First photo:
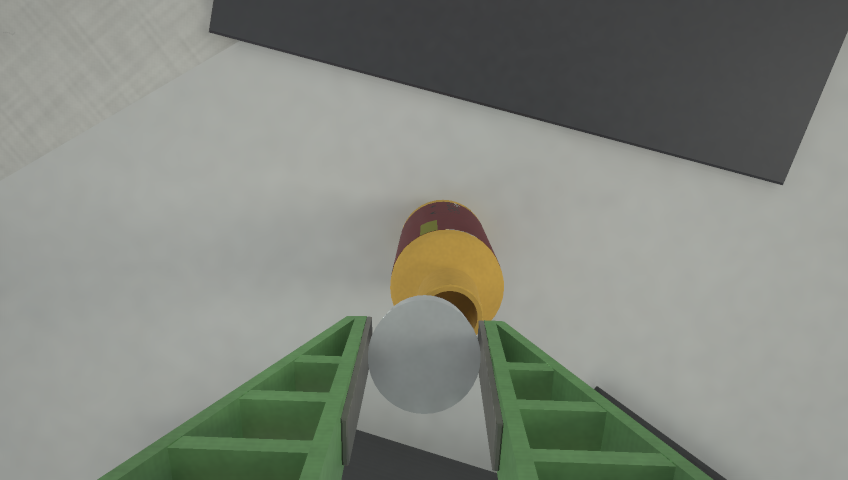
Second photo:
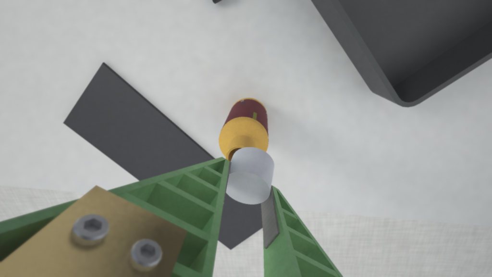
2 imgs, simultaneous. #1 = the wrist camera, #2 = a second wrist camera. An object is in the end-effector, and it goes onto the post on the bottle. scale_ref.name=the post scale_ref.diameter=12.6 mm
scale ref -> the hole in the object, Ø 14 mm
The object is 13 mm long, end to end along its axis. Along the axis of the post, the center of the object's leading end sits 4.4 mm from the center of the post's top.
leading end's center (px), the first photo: (424, 343)
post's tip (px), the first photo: (449, 317)
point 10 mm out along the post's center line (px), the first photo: (452, 339)
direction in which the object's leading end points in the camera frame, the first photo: [0.01, 0.05, 1.00]
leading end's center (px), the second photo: (253, 163)
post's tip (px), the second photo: (240, 158)
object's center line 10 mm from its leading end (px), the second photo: (247, 181)
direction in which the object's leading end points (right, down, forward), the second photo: [0.21, -0.60, 0.77]
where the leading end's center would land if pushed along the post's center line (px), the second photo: (253, 158)
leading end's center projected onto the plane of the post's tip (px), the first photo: (424, 333)
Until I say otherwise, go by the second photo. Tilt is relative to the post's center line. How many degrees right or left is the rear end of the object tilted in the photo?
6.6° left.
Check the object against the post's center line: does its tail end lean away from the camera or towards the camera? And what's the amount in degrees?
away, 15.1°
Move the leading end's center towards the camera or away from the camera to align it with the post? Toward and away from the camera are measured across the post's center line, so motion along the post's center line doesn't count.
away
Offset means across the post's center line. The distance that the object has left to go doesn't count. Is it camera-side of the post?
Yes.
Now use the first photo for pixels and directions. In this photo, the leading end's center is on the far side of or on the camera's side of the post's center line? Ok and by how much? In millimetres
far side, 3.1 mm
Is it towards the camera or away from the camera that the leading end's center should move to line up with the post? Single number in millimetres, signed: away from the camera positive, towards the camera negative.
-3.1
